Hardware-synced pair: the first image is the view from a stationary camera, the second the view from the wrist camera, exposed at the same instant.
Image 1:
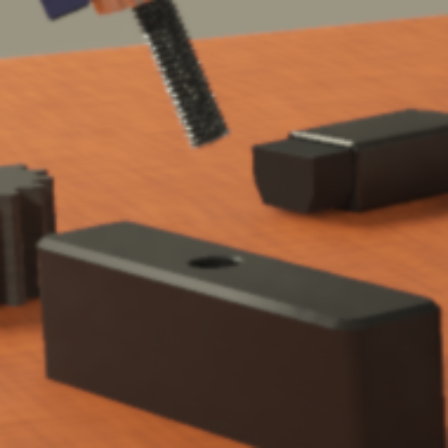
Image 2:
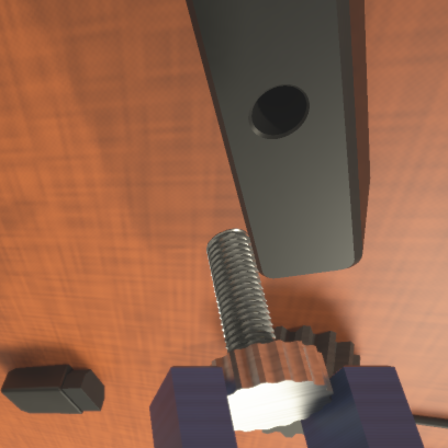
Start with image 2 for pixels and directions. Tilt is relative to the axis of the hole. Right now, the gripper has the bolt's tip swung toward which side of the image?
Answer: Left

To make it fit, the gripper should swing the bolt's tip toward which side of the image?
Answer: Right

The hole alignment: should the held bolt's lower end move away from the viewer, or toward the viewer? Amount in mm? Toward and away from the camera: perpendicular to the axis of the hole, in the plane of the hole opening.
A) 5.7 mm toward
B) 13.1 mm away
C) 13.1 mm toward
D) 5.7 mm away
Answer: C
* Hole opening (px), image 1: (215, 262)
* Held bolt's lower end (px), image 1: (211, 140)
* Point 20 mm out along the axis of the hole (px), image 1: (209, 149)
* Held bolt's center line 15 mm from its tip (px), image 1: (177, 63)
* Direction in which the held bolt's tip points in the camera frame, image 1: [0.37, 0.90, 0.25]
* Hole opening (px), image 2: (278, 113)
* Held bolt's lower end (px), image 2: (227, 242)
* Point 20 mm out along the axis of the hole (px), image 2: (261, 188)
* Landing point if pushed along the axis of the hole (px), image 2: (243, 176)
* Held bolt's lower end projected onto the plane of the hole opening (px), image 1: (216, 245)

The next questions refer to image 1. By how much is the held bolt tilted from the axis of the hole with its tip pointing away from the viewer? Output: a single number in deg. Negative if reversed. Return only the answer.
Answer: 1

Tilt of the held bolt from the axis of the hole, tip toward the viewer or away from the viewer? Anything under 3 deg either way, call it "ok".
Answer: ok
